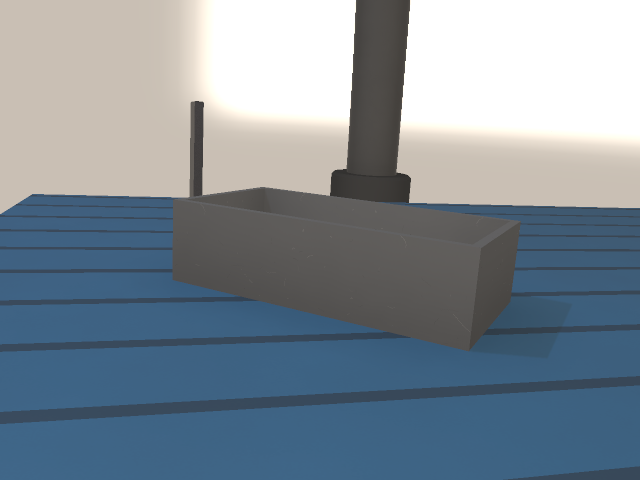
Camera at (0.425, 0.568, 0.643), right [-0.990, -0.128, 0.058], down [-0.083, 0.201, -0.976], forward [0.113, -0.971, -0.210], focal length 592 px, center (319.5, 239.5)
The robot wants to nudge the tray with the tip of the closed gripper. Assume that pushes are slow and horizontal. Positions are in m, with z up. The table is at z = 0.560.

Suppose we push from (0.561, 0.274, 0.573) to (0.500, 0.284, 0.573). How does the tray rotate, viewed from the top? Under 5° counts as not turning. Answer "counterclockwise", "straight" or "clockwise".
straight
